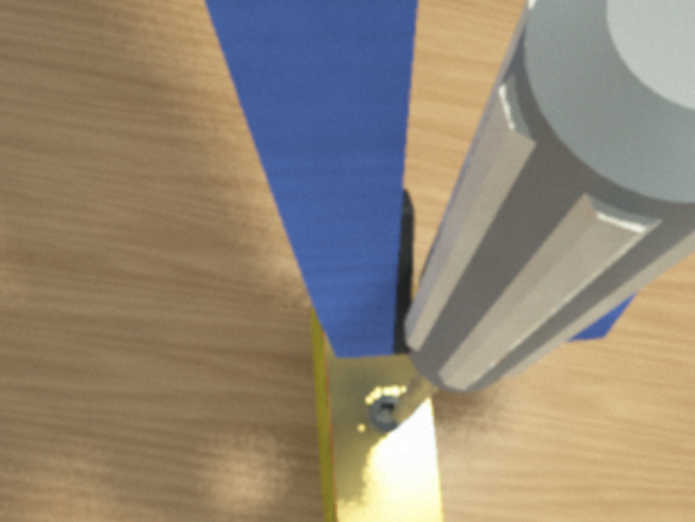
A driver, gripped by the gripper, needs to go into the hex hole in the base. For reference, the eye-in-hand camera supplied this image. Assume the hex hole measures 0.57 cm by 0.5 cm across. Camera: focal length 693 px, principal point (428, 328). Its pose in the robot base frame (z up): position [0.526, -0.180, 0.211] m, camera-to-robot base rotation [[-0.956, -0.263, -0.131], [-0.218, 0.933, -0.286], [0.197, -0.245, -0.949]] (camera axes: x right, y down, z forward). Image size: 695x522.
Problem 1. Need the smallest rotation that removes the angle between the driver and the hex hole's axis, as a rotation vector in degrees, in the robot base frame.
[1, -3, 0]

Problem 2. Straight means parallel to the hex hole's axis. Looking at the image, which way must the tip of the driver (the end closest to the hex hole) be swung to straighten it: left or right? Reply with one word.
left

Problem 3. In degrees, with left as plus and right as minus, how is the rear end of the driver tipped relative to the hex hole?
+4°

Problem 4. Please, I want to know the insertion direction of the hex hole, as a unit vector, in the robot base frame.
[0.00, 0.00, -1.00]

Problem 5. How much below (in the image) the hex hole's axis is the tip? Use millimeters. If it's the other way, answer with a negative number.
1.3

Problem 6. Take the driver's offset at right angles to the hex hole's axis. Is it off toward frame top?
No

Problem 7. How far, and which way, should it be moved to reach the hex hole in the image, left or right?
1.8 mm left

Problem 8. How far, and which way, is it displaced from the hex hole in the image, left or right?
1.8 mm right

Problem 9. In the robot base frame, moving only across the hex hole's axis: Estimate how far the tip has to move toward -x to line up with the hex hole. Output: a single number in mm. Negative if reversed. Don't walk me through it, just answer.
-2.1
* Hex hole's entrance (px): (388, 412)
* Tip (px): (401, 414)
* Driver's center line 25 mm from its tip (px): (413, 398)
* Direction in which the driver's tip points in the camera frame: [-0.14, 0.25, 0.96]

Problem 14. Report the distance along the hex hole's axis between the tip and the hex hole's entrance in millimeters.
Can't tell exactly when looking along the axis: roughly 0 to 11 mm. A look from the side would help.
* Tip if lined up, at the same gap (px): (393, 408)
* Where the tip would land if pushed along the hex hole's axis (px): (395, 418)
